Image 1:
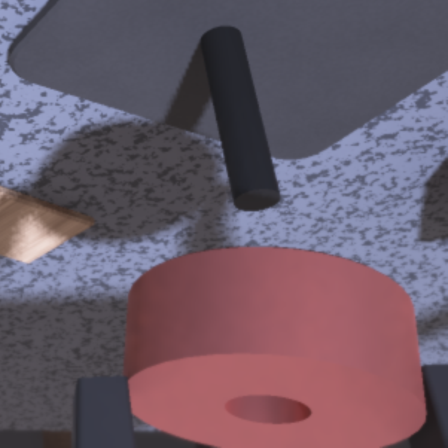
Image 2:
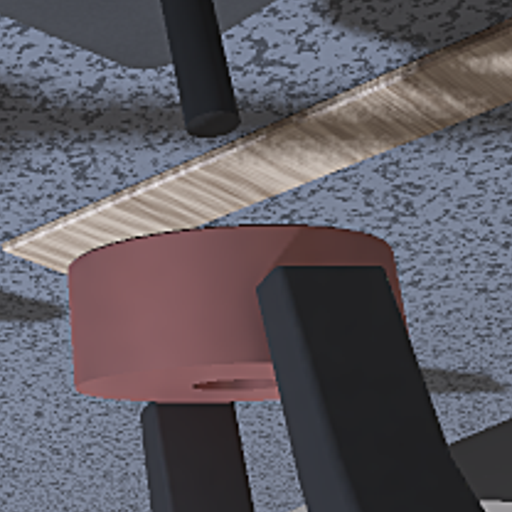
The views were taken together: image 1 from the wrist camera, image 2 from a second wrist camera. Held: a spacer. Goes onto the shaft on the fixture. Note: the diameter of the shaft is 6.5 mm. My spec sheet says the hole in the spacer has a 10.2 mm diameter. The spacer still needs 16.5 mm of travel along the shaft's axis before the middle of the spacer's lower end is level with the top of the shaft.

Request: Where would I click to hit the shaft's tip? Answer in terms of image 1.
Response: (257, 200)
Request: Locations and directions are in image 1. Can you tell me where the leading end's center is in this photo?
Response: (265, 308)
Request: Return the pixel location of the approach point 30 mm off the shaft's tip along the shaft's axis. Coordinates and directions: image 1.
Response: (305, 415)
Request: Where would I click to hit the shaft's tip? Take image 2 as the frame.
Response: (213, 125)
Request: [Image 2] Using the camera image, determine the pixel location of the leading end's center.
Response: (224, 262)
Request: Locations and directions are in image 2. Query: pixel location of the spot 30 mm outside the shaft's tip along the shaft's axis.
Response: (267, 375)
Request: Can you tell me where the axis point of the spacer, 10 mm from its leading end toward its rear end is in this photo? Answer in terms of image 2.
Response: (236, 354)
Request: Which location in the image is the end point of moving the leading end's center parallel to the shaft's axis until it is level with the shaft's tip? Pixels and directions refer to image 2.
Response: (198, 134)
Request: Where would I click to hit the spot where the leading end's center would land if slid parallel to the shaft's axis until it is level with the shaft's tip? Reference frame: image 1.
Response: (241, 197)
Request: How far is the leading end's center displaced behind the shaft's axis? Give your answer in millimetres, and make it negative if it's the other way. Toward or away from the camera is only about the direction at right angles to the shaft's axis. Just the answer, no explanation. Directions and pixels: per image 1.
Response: -1.7
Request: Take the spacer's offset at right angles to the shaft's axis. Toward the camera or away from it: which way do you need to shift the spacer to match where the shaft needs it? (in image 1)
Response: Away
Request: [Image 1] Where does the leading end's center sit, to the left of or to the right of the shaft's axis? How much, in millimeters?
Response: 2.0 mm left
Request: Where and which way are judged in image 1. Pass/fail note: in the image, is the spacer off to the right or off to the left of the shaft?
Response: Off to the left
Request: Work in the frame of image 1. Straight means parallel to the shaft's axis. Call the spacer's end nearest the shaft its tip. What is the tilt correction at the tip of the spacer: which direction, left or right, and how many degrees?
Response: Left, 10°
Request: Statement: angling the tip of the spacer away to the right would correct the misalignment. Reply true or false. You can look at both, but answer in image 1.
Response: false
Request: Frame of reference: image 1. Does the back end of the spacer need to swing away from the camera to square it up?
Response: Yes
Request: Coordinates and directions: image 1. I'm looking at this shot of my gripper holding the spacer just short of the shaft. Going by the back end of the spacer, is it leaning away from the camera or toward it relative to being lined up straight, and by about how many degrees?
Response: Toward the camera, 4°
